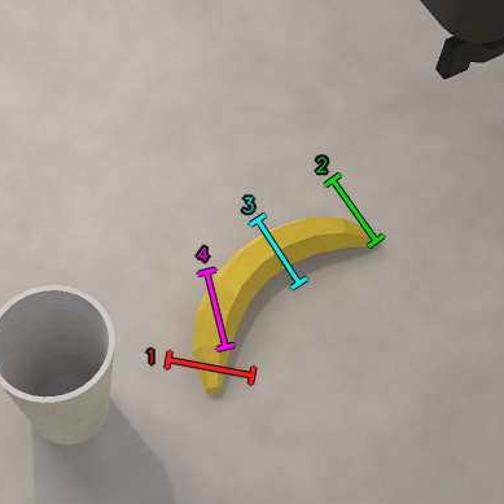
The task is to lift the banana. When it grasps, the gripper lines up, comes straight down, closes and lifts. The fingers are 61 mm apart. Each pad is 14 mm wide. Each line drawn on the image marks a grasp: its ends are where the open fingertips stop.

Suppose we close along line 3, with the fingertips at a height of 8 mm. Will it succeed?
Yes.
